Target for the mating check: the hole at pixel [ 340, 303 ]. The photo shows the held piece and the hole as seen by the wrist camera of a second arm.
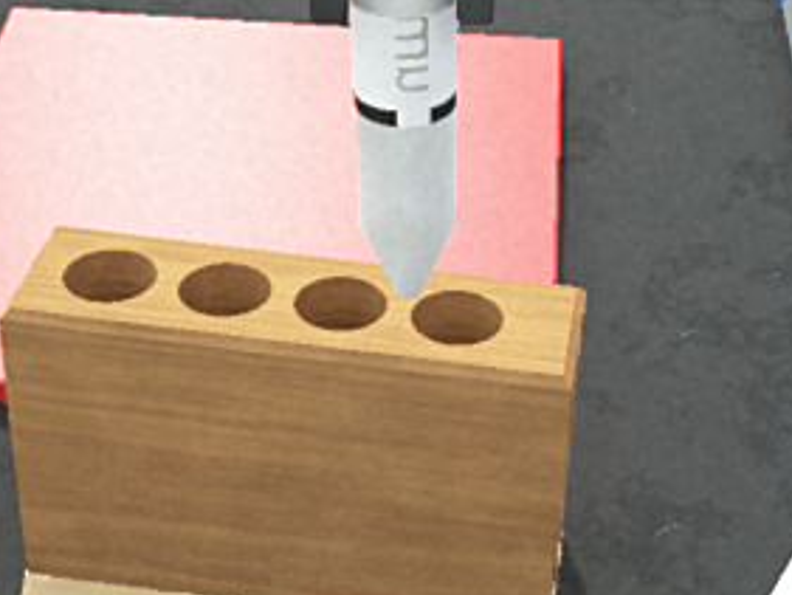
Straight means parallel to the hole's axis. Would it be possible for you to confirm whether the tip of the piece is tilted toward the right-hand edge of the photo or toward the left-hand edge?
It is tilted toward the right-hand edge.
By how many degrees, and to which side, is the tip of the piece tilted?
2.6° to the right
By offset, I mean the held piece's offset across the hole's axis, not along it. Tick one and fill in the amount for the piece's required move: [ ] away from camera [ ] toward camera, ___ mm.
Away from camera, 13.4 mm
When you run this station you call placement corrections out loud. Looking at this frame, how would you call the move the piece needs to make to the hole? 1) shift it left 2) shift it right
1
